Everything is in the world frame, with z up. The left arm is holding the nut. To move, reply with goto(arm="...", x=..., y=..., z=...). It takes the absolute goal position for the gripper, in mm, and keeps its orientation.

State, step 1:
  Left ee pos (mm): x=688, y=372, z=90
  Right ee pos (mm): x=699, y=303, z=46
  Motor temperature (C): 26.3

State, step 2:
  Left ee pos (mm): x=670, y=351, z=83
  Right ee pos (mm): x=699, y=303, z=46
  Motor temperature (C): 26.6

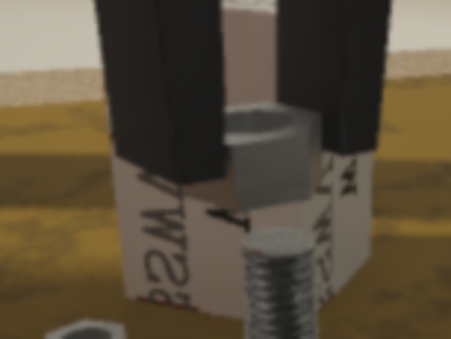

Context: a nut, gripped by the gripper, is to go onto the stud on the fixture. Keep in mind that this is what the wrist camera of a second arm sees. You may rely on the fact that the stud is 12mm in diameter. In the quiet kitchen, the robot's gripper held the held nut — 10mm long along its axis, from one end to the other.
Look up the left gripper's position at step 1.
x=688, y=372, z=90

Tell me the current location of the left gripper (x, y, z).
x=670, y=351, z=83
